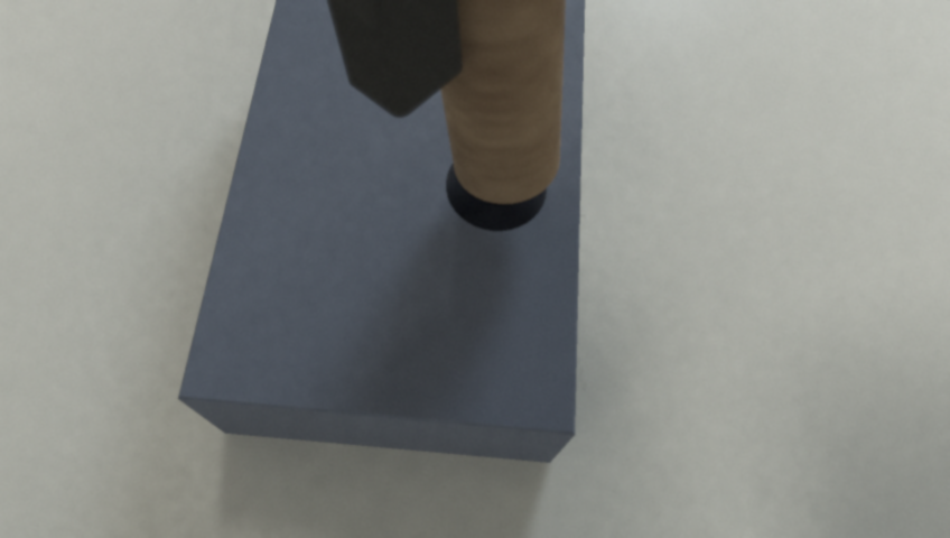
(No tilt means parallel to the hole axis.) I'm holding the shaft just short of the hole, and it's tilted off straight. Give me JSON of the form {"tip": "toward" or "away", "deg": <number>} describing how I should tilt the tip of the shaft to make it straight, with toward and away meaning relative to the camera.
{"tip": "away", "deg": 4.0}
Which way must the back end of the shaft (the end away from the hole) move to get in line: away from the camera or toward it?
Toward it
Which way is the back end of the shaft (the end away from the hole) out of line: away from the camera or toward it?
Away from the camera
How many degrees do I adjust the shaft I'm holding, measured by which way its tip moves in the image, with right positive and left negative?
-7.9°
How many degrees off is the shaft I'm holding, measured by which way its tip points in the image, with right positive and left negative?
7.9°
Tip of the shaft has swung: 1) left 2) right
2
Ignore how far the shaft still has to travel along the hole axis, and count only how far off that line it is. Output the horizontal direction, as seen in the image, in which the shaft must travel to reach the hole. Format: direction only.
left
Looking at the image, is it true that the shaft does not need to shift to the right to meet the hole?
Yes
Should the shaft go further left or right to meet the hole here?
left
